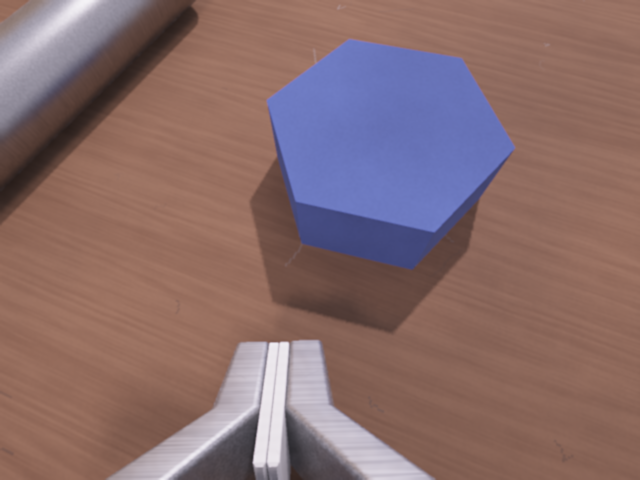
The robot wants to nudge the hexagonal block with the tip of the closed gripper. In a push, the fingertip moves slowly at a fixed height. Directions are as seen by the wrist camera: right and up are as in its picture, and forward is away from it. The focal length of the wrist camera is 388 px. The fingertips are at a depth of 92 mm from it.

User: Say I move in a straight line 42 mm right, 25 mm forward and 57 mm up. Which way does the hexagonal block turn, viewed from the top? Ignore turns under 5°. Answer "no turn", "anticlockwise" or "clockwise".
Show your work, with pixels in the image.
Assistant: The push goes from (282, 373) to (429, 155).
In the image, it goes mostly up.
The center of mass is at (380, 152).
The push's line passes right of the center of mass.
Pushing up, right of the center of mass, turns it counterclockwise.
Answer: anticlockwise
